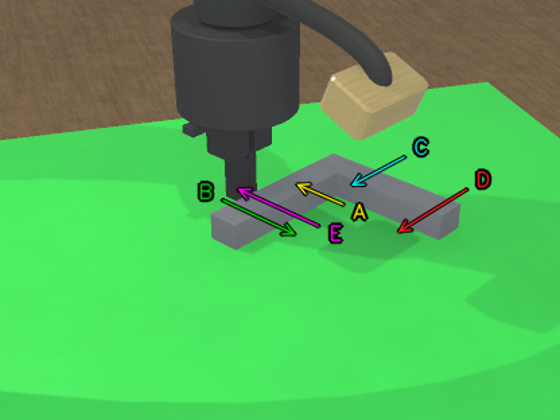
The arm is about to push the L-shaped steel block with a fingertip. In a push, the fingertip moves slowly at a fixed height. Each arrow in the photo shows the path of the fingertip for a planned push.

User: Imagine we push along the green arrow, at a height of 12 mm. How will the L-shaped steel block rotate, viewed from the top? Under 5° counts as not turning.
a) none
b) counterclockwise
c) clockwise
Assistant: b
